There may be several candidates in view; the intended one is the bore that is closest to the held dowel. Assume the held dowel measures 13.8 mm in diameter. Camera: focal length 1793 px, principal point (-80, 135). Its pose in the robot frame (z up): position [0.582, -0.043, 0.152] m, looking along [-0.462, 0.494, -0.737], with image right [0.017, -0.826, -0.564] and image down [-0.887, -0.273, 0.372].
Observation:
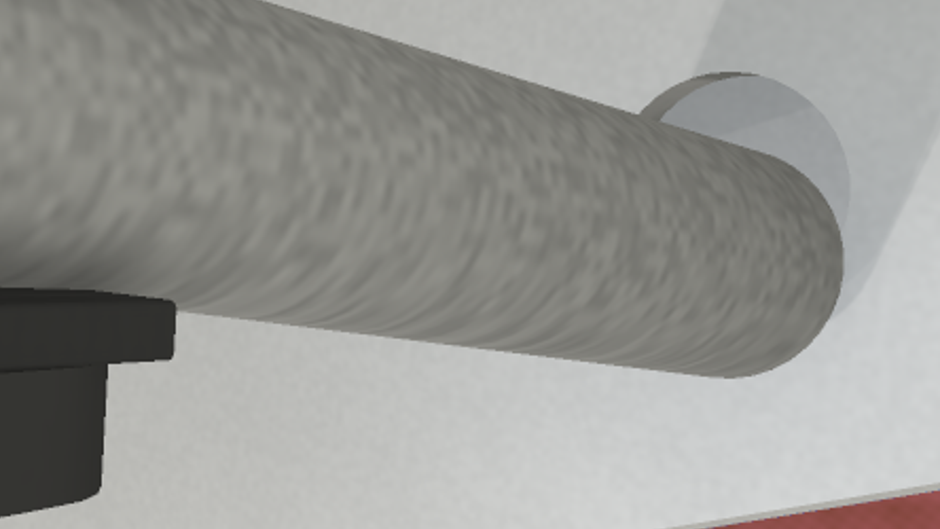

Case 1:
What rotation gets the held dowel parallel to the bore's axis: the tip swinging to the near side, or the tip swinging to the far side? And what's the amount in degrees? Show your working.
If it were straight, the held dowel would be seen about 22° from end-on
It's seen about 26° from end-on
Its tail end leans 26 - 22 = 4° to the far side, so its tip points to the near side
=> Far side, 4°

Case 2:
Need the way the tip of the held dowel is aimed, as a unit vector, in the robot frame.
[-0.41, -0.35, -0.84]

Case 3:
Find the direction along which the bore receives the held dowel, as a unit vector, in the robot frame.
[-0.35, -0.26, -0.90]

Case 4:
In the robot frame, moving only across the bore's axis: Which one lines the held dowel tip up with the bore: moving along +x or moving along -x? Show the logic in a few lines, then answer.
Move toward the bottom of the picture ≈ -4.5 mm, along [-0.87, -0.27, 0.42]
Move to the far side ≈ 0.6 mm, along [-0.35, 0.93, -0.13]
x: -4.5 × -0.87 + 0.6 × -0.35 = 3.7 mm
=> +x

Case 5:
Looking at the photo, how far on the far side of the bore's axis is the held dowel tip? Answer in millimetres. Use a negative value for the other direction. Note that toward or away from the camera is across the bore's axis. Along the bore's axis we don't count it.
-0.6

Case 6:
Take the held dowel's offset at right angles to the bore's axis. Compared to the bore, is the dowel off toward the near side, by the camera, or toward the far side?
Toward the near side, 0.6 mm.
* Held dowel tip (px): (723, 262)
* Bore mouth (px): (725, 188)
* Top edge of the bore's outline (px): (726, 71)
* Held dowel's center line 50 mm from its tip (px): (163, 143)
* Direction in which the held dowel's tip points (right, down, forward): [0.76, 0.15, 0.64]
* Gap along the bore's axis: 1.7 mm
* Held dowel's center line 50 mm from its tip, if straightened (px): (224, 265)
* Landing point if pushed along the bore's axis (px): (735, 262)
